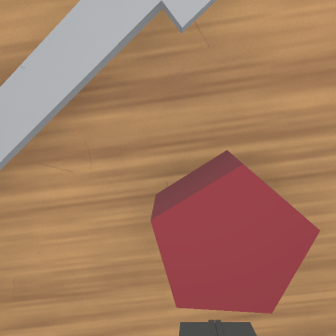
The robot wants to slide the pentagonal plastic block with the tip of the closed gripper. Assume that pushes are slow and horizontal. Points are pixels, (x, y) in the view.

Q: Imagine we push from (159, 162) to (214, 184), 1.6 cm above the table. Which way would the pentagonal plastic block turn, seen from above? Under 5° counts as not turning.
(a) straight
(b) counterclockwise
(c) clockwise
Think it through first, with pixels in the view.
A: In the view, it goes mostly right.
The center of mass is at (224, 232). Projected to the push's height, it's at (223, 228).
The push's line passes above the center of mass.
Pushing right, above the center of mass, turns it clockwise.
Answer: c
